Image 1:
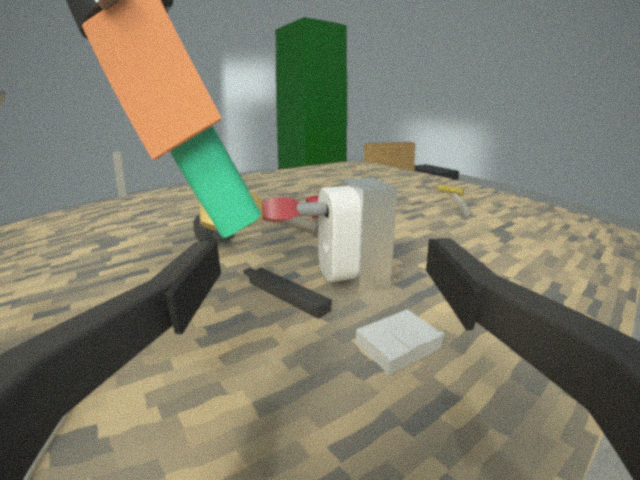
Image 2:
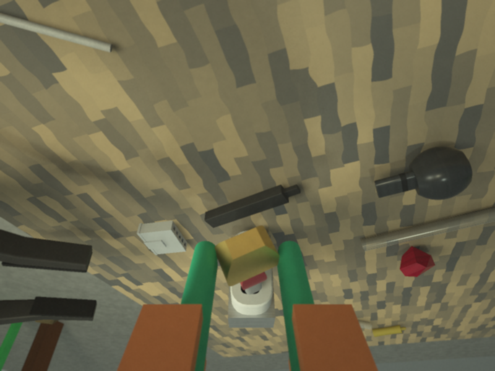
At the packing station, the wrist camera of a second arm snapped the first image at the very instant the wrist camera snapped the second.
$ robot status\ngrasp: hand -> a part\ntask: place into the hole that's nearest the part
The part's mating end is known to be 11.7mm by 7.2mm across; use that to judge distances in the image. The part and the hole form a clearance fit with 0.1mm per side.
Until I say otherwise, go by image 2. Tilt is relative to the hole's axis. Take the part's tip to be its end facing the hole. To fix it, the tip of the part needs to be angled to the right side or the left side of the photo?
It needs to be angled to the left side.
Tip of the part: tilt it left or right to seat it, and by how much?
Left by 4°
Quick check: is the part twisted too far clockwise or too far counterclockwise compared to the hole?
counterclockwise
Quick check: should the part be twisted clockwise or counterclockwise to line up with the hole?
clockwise
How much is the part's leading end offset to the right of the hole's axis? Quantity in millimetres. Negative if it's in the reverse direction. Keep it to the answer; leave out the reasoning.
2
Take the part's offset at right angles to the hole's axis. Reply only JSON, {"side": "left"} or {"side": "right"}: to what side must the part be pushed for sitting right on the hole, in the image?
{"side": "left"}
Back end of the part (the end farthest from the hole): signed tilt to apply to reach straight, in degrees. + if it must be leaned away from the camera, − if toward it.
6°
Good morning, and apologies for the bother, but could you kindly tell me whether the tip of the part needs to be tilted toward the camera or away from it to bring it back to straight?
Toward
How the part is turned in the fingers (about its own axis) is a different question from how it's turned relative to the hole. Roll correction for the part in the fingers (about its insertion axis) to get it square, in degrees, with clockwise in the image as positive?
23°
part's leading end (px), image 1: (323, 209)
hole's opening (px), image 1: (325, 210)
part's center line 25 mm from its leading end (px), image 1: (282, 209)
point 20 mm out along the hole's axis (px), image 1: (292, 213)
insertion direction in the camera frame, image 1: [0.95, -0.12, 0.28]
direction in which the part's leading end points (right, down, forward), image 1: [0.92, -0.05, 0.38]
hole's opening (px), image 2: (250, 287)
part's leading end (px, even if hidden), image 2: (253, 287)
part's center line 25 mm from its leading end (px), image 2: (250, 274)
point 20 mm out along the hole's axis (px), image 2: (250, 274)
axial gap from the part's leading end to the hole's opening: 1 mm
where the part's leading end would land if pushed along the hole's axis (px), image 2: (253, 288)
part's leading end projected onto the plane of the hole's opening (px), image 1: (324, 208)
